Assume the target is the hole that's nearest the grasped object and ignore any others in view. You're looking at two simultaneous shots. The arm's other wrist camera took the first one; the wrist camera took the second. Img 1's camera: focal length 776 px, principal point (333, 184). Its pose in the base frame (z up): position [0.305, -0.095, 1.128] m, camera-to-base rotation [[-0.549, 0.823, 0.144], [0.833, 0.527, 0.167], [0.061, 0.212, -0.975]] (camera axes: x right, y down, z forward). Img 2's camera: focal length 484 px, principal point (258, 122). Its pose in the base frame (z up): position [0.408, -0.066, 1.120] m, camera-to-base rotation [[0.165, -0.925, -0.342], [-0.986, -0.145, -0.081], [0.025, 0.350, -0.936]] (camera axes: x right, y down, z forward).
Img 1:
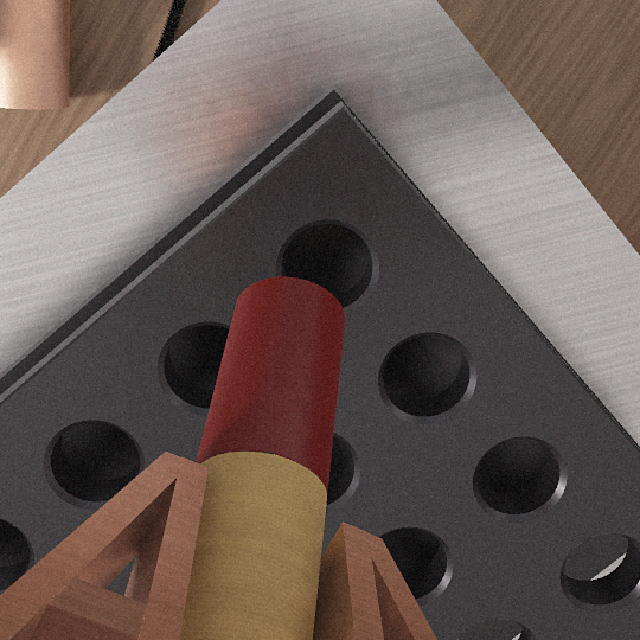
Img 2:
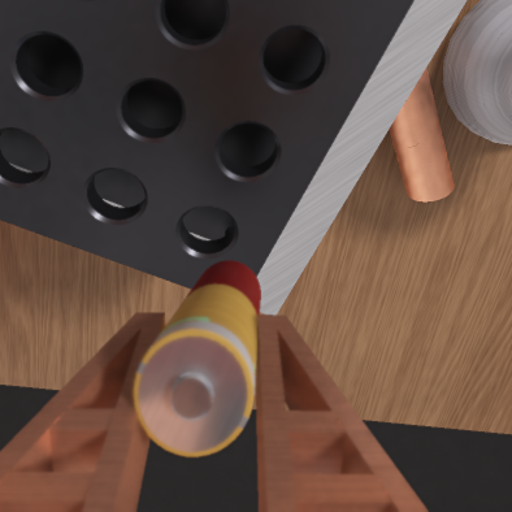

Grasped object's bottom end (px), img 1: (290, 314)
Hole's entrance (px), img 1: (327, 269)
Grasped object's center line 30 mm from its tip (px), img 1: (250, 540)
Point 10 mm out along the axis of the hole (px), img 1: (331, 291)
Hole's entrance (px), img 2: (207, 232)
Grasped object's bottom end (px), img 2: (228, 293)
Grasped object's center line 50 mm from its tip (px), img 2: (192, 393)
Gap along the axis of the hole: 24.5 mm
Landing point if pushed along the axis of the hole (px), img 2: (231, 231)
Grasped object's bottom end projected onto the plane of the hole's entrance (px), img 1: (289, 256)
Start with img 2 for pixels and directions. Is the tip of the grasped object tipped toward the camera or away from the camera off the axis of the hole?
Away
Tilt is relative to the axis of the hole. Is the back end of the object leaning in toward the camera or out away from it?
toward
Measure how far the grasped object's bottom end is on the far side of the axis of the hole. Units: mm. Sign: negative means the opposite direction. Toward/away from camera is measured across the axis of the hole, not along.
-1.1
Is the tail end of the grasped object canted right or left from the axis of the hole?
Left
